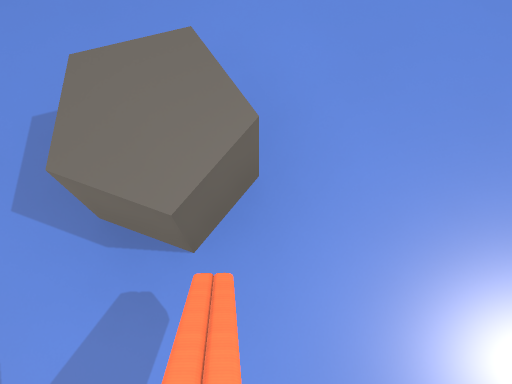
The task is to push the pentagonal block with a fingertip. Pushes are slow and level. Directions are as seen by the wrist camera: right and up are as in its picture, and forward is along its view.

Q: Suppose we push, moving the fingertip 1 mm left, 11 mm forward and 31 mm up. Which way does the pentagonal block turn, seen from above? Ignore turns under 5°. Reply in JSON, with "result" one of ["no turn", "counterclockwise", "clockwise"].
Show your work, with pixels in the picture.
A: The push goes from (215, 288) to (215, 159).
In the picture, it goes mostly up.
The center of mass is at (162, 147). Projected to the push's height, it's at (151, 121).
The push's line passes right of the center of mass.
Pushing up, right of the center of mass, turns it counterclockwise.
Answer: {"result": "counterclockwise"}
